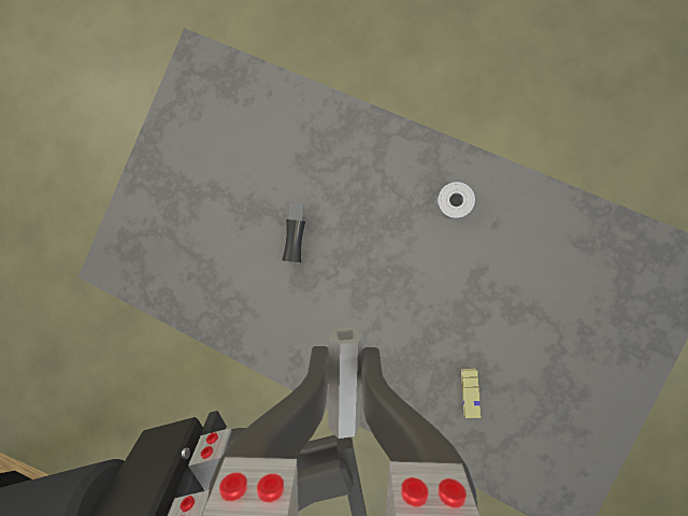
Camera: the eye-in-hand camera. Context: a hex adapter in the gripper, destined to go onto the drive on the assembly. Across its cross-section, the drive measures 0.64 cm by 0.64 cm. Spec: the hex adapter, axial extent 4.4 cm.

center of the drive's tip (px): (344,442)
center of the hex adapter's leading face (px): (344,427)
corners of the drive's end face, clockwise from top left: (337,437), (351,435), (352,448), (337,450)
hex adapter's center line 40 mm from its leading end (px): (346,343)
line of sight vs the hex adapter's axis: 47°
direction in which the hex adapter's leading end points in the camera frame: [-0.02, 0.95, 0.32]
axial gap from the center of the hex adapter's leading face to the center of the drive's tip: 9 mm
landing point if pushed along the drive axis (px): (347,442)

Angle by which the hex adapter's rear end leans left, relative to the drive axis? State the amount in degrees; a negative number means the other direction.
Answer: -10

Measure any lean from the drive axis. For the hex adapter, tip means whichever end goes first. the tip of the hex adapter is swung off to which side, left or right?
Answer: left

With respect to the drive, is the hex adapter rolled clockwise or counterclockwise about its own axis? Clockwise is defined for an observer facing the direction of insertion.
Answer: counterclockwise

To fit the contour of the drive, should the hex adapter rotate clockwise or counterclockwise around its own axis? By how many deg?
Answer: clockwise, 9°

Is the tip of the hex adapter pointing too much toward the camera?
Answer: Yes

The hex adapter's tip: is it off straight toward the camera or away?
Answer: Toward, by 2°.

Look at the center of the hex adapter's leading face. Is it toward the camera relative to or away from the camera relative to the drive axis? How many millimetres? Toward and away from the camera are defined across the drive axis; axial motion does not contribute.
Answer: 0 mm

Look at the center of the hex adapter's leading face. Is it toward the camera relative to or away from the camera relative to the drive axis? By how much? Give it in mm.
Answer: 0 mm
